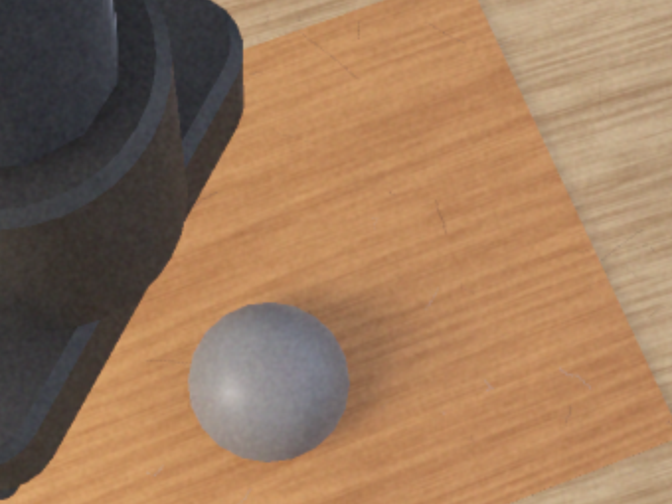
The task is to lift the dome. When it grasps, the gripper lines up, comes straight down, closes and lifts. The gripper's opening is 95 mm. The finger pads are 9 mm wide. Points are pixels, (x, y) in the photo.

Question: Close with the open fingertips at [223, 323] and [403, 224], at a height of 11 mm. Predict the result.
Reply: A finger hits the dome on the way in.
